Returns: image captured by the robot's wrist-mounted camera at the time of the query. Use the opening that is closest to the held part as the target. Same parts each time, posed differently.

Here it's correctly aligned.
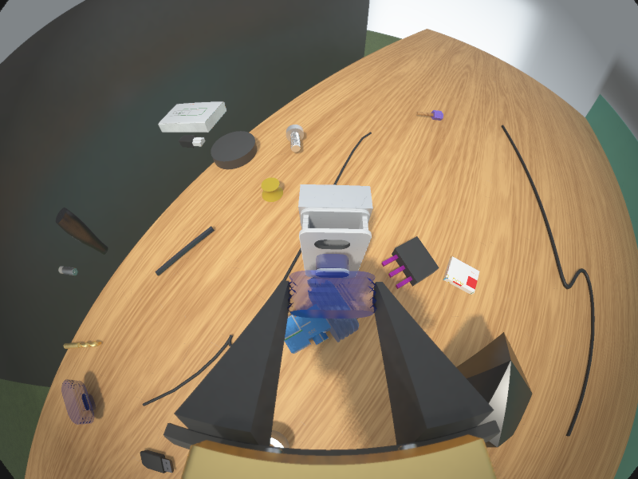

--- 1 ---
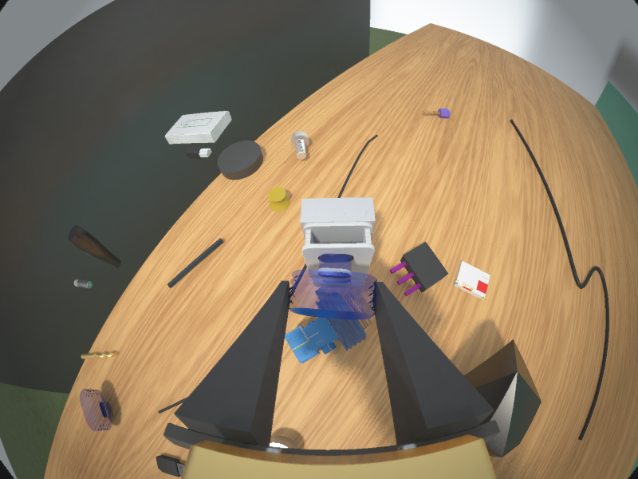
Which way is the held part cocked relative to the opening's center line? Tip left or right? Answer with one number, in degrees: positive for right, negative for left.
+5

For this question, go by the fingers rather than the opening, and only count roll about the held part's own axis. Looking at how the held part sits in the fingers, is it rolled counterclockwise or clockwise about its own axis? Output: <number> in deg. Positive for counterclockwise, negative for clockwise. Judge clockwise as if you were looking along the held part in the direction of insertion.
+6

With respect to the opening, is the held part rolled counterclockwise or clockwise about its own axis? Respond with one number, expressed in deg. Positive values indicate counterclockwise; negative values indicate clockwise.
+2

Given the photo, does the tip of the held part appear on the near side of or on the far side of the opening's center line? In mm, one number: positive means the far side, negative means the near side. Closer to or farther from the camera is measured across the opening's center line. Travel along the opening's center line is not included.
-4

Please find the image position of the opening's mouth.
(335, 258)

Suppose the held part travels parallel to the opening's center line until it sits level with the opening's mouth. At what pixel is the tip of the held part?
(335, 255)

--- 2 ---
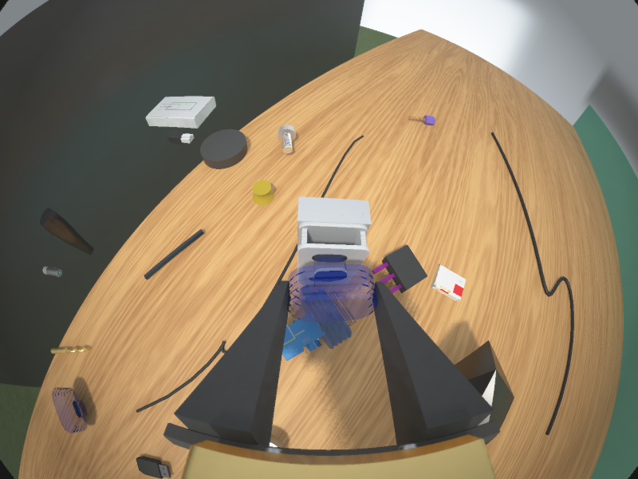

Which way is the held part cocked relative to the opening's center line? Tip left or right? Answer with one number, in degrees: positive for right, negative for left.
-3

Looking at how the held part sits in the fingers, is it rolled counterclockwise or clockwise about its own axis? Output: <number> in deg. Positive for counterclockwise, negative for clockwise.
+1

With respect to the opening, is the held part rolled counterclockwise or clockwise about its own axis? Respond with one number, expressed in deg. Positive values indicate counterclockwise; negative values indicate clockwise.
+5

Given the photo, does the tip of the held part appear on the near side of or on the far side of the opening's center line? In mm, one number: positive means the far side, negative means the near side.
0

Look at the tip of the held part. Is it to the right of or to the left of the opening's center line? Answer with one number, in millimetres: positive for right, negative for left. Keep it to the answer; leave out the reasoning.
0

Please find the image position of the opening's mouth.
(329, 258)

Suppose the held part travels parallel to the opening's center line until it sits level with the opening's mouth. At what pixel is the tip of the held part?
(329, 258)

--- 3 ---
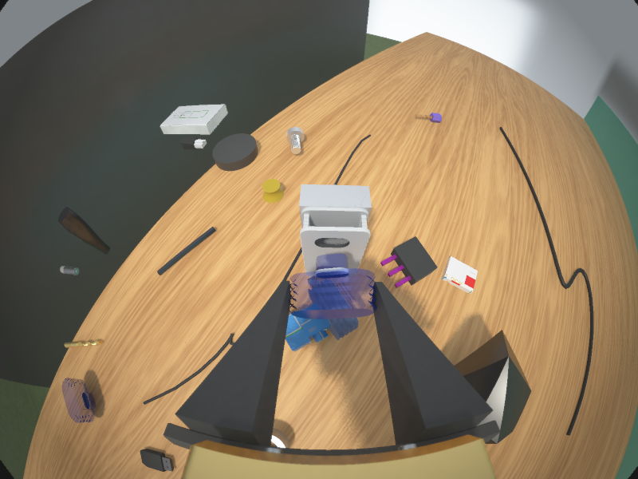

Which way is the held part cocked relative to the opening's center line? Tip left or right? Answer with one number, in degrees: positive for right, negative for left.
0

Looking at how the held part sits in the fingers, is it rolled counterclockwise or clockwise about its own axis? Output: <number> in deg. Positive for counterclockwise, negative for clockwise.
+16

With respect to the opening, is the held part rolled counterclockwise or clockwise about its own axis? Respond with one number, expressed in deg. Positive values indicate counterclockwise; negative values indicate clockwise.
+16

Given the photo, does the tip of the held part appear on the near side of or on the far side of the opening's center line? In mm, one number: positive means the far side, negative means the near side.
-2

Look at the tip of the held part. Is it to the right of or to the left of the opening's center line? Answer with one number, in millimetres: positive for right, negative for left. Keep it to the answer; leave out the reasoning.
0

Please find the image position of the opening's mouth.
(332, 243)

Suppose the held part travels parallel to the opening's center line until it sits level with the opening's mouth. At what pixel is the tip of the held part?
(332, 241)

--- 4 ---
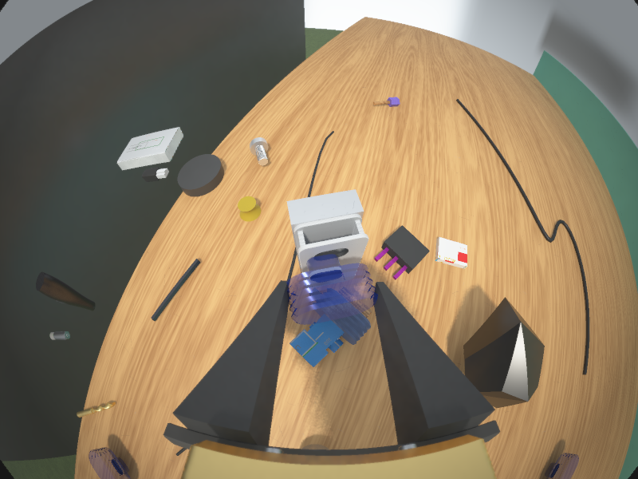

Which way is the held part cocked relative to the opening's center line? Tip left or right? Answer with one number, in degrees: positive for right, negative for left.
-2

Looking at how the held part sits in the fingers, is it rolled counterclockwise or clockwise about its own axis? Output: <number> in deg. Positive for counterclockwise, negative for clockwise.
-4

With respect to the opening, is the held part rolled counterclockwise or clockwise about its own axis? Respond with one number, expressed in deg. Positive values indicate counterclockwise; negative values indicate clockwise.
-6

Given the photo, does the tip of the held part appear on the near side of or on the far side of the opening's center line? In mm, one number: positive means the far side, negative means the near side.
-1

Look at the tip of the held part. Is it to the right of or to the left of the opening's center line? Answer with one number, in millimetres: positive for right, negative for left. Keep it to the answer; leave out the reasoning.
-6

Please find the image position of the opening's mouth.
(331, 254)

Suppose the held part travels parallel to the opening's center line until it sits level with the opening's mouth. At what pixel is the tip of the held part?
(321, 256)
